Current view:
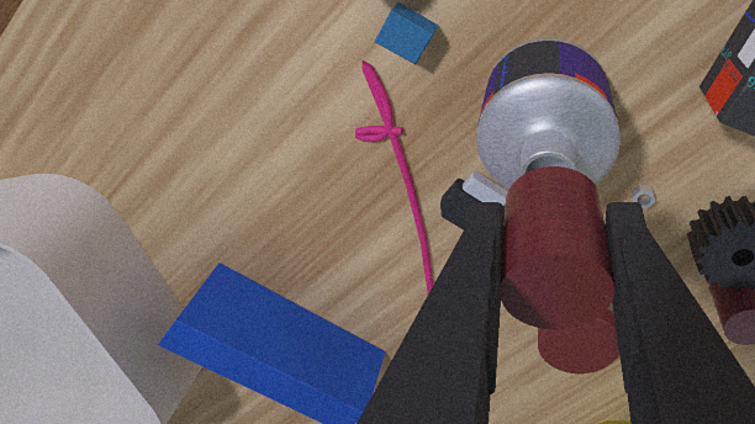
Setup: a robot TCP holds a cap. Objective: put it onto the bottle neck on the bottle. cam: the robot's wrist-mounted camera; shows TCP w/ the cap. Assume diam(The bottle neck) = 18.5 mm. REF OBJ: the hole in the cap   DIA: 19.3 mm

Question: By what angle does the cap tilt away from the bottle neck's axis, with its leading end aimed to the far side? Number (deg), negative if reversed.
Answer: -4.9
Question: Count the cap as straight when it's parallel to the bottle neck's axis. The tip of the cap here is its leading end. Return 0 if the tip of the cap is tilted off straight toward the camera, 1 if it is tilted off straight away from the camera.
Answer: 0
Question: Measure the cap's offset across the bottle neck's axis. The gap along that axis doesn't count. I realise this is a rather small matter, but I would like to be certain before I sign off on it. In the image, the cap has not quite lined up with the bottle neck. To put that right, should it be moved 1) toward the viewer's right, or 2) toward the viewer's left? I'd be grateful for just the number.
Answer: 2
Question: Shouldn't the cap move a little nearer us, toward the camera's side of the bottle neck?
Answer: No
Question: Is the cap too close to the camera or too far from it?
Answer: Too close
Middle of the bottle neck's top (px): (548, 175)
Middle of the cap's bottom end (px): (553, 202)
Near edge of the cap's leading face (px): (553, 165)
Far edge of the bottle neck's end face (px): (548, 198)
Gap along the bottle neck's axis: 40.2 mm
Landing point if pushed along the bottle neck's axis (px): (551, 121)
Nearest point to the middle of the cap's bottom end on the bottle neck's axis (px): (548, 266)
